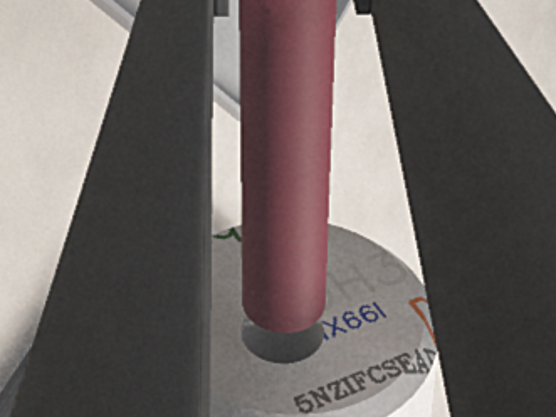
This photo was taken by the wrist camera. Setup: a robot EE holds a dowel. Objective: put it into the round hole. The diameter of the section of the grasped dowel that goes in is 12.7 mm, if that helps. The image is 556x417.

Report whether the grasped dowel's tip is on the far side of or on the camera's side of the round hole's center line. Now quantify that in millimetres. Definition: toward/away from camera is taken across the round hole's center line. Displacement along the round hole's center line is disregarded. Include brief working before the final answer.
Tip at [283, 301], round hole at [282, 331]
Gap along the axis ≈ 7.9 mm
Pushed straight in, it lands at [283, 339]
Its miss has a component of 8.6 px towards the camera
Scale that way ≈ 4.89 px/mm
Offset = 8.6 / 4.89 = 1.8 mm
Answer: Camera's side, 1.8 mm

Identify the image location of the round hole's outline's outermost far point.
[282, 300]

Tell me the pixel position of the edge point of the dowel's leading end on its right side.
[325, 302]

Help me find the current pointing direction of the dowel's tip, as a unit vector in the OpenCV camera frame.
[0.01, 0.89, 0.46]

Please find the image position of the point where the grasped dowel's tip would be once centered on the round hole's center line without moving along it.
[282, 292]

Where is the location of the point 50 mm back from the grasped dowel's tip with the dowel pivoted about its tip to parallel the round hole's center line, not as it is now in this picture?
[287, 13]

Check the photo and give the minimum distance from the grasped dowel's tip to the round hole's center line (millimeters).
1.8 mm
